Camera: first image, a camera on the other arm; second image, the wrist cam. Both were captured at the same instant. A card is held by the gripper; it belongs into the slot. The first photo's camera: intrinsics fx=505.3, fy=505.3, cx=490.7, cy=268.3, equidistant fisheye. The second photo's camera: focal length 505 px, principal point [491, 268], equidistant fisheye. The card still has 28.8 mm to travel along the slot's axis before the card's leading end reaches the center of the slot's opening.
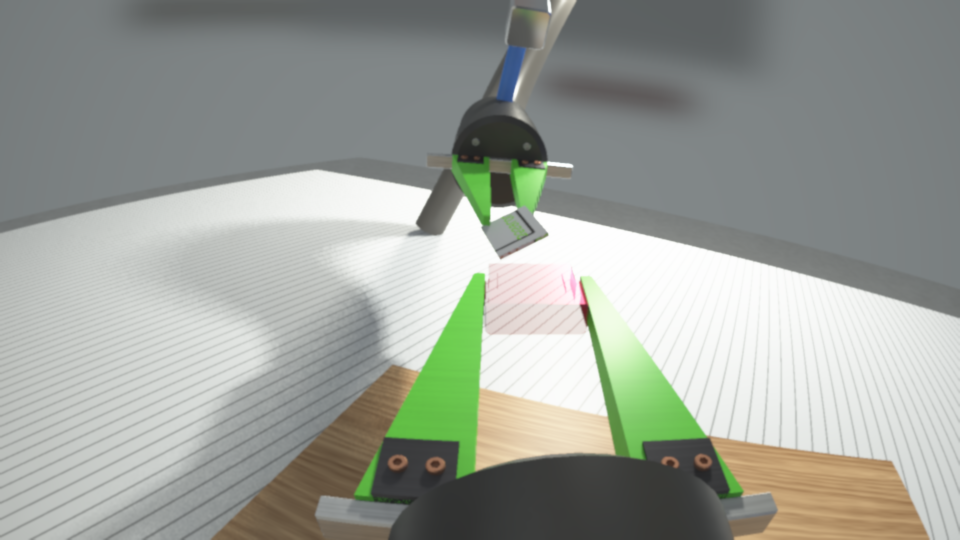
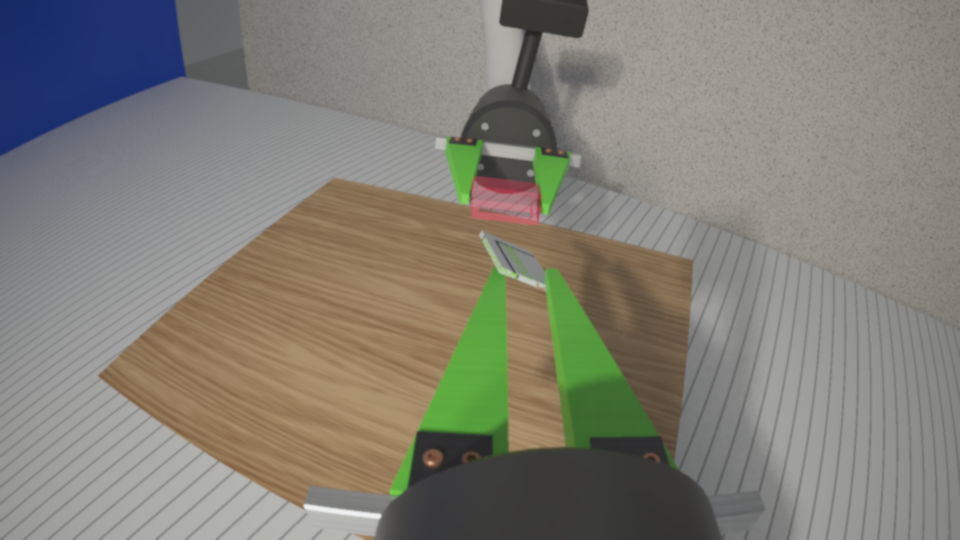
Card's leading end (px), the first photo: [524, 246]
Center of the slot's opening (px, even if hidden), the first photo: [529, 274]
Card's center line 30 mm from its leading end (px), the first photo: [504, 219]
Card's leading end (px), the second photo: [505, 243]
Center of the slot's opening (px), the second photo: [505, 212]
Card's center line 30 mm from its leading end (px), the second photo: [527, 278]
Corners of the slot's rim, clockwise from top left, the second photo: [479, 206], [532, 212], [531, 217], [479, 211]
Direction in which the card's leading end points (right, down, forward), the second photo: [-0.24, -0.47, 0.85]
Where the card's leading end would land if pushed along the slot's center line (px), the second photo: [504, 217]
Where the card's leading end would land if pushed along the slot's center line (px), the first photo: [529, 279]
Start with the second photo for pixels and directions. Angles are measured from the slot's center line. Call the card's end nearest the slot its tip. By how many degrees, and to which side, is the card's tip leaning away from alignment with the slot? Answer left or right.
15 degrees, left
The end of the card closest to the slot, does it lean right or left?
It leans left.
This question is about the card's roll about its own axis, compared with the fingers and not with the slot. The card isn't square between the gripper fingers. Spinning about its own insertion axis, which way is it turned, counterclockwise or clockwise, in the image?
clockwise
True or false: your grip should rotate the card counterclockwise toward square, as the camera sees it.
True
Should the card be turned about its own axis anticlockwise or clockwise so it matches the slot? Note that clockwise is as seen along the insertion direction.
Anticlockwise
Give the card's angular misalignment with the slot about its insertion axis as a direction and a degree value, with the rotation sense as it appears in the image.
clockwise 23 deg
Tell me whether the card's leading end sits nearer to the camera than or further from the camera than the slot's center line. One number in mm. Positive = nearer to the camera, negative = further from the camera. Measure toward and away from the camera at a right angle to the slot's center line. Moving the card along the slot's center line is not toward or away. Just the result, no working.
-2.3
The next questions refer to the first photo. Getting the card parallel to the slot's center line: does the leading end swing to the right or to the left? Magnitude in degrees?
Left, 14 degrees
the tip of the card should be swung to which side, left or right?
left
